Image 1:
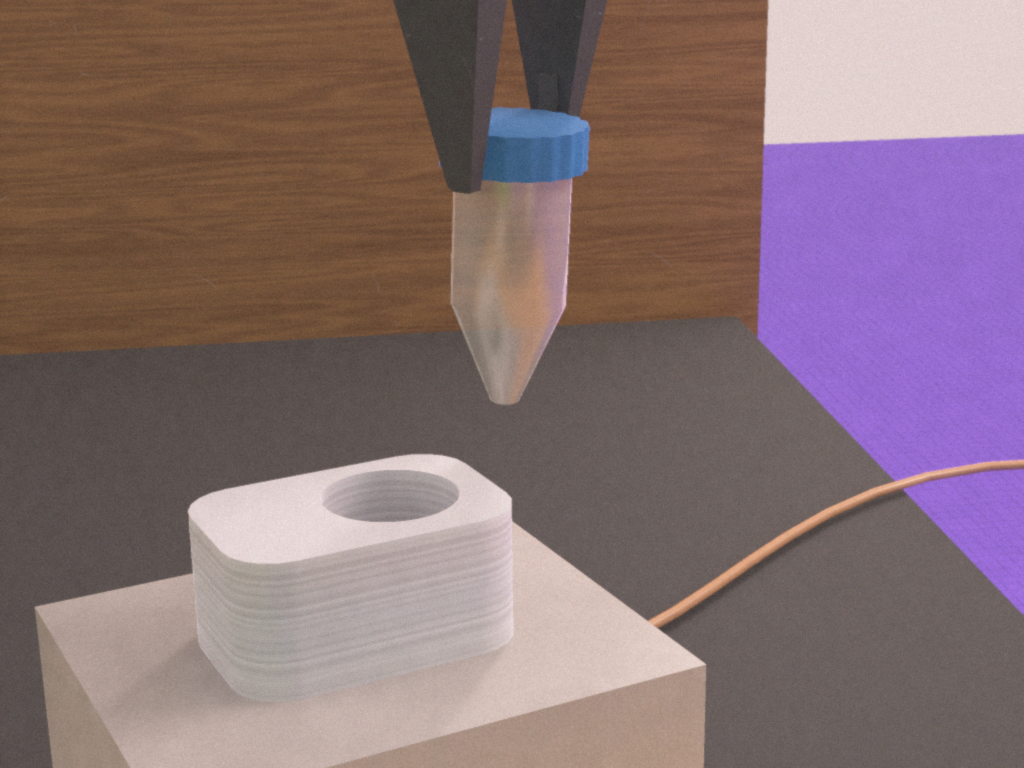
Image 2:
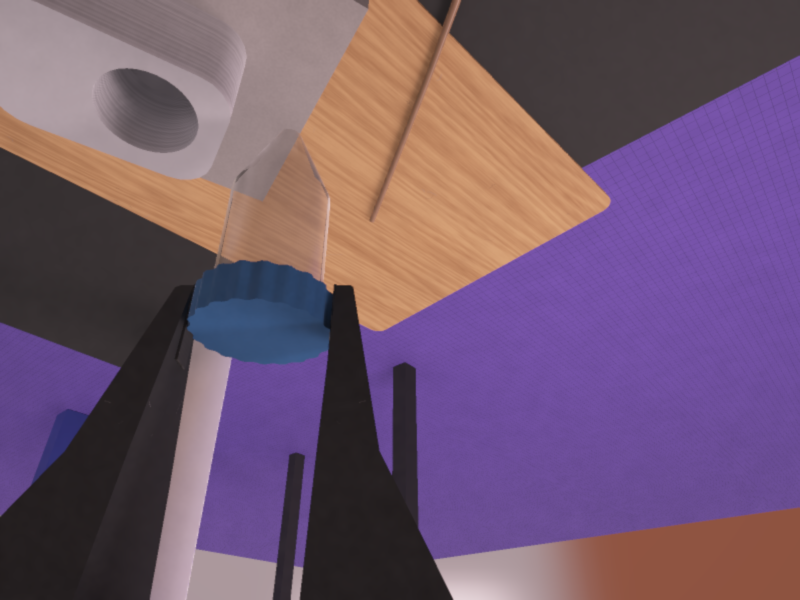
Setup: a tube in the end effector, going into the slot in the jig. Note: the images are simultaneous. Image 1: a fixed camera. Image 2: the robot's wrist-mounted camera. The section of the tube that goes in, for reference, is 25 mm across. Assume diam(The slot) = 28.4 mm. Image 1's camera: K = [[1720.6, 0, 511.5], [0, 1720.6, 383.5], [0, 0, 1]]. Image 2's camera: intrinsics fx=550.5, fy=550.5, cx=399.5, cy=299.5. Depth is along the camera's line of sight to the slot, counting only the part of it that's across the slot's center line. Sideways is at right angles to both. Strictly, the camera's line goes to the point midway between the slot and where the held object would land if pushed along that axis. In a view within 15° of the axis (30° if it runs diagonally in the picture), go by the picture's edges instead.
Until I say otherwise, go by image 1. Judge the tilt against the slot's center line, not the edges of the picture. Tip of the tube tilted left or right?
Left
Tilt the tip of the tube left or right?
Right
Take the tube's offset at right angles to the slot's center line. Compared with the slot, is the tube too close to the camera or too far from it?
Too far
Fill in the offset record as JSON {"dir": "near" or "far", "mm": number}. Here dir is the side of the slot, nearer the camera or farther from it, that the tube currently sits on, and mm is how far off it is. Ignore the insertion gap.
{"dir": "far", "mm": 33.6}
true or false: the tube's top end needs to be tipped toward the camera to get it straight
false
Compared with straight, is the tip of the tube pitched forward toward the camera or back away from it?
The tip is pitched back away from the camera.
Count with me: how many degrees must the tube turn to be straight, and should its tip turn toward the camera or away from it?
1.9 degrees, toward the camera.
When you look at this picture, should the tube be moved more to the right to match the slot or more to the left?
left
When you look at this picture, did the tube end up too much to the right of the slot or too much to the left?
right
